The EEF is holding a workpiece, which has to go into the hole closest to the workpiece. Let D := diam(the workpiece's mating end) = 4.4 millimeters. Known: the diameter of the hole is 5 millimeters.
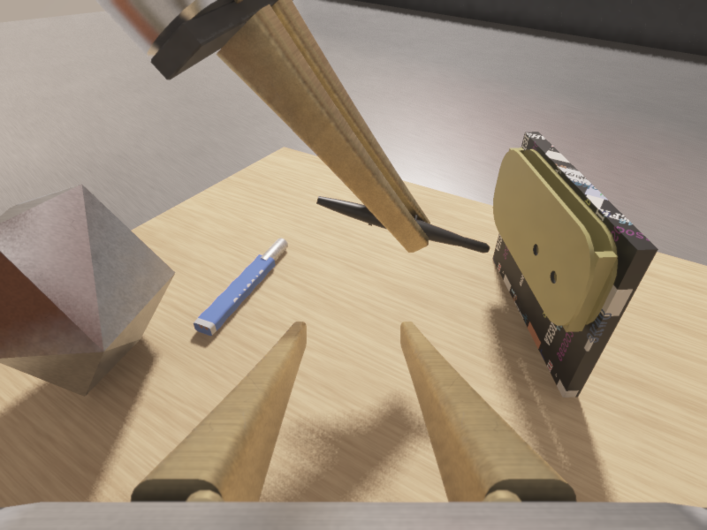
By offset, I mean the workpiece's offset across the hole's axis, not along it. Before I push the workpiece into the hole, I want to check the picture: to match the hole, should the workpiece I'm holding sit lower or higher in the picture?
lower
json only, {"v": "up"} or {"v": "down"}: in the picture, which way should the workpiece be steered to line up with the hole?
{"v": "down"}
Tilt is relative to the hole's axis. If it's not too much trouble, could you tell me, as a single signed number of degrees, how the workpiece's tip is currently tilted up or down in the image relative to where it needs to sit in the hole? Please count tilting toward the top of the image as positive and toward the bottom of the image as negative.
-18°
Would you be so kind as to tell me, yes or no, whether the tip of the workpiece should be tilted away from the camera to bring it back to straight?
Yes
